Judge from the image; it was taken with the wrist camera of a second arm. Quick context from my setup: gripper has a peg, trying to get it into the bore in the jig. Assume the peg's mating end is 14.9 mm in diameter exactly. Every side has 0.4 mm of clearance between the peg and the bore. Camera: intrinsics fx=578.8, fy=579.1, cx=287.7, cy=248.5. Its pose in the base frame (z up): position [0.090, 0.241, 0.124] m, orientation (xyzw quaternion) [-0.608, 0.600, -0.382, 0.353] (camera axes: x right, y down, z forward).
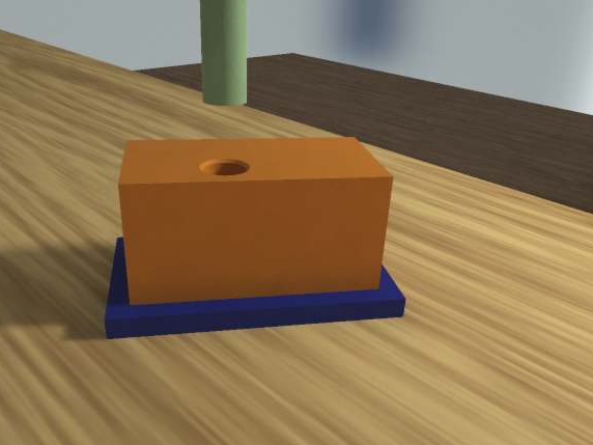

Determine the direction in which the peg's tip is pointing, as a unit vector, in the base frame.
[-0.04, -0.01, -1.00]
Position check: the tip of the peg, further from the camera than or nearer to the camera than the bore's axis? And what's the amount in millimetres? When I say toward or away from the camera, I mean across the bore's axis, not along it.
further, 1 mm
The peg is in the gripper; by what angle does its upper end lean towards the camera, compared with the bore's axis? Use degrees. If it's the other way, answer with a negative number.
-2
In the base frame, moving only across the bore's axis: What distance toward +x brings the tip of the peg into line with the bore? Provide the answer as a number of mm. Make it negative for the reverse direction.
-1
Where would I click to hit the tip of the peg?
(224, 101)
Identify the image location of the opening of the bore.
(224, 166)
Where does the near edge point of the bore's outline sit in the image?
(224, 174)
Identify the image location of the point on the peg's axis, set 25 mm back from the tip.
(223, 22)
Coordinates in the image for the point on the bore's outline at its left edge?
(202, 166)
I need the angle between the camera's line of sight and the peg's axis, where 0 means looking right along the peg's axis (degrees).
79 degrees
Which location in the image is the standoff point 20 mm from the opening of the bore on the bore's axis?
(224, 110)
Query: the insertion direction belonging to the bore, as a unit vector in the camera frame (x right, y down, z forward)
[-0.04, 0.89, 0.46]
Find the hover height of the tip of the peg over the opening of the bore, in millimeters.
23 mm
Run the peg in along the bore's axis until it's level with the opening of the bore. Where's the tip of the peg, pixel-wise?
(225, 165)
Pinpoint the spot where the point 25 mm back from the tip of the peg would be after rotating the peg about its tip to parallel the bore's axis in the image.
(224, 22)
